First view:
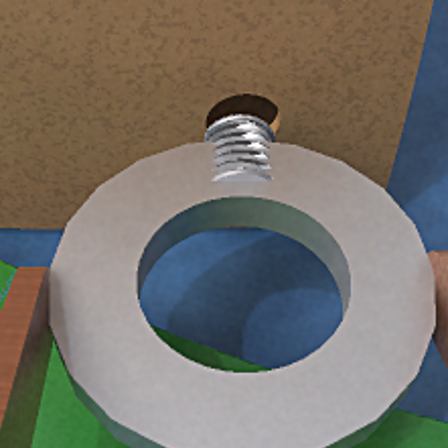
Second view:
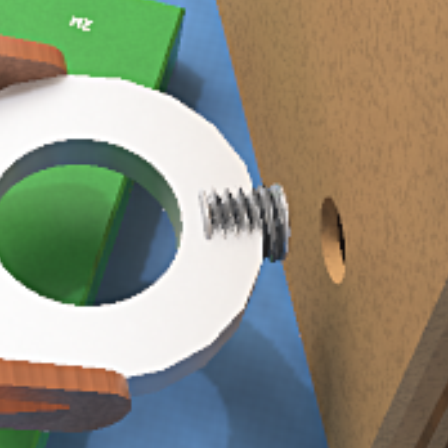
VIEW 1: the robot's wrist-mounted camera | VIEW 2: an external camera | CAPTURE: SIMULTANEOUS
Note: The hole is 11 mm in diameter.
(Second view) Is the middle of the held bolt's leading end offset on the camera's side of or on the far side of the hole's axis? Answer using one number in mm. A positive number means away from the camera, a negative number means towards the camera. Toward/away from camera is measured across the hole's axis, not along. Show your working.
The second view: tip at [282, 222], hole at [332, 240]
The first view: tip at [239, 138], hole at [243, 121]
Let g be the gap along the axis, d the offset away from the second view's camera, and s the offset downward in the second view
s ≈ -2.8 mm
In the second view it looks 5.7 mm out along the axis: 0.97 g + 0.26 d = 5.7
In the first view it looks -0.8 mm across the axis (right is positive): -0.6 d + 0.8 s = -0.8
Solving: g = 6.5 mm, d = -2.4 mm
Answer: -2.4
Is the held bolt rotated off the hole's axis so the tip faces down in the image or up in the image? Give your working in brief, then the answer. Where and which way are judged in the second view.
Tip at [282, 222]
30 mm back along its center line: [39, 234]
If it were straight, that would be at [41, 247]
The difference has a component of 12.9 px up in the image
At about 8.15 px/mm, that's 12.9 / 8.15 = 1.6 mm
Its tail end leans asin(1.6 / 30) = 3° that way, so its tip points down in the image
Answer: down
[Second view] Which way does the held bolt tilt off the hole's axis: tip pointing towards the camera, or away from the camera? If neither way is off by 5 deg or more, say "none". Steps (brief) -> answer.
If it were straight, the held bolt would be seen about 76° from end-on
It's seen about 78° from end-on
Its tail end leans 78 - 76 = 2° away from the camera, so its tip points towards the camera
Answer: none
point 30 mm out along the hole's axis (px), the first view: [263, 297]
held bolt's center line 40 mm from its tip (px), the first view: [244, 413]
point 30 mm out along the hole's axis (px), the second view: [94, 264]
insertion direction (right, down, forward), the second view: [0.99, -0.10, 0.04]
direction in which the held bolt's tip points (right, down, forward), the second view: [1.00, -0.05, 0.01]
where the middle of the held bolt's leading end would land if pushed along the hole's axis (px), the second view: [334, 217]
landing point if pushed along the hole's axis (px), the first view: [235, 105]
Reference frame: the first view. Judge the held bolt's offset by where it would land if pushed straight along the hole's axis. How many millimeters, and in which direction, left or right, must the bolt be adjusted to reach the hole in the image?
0.9 mm, right
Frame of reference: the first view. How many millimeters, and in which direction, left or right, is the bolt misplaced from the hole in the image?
0.9 mm, left
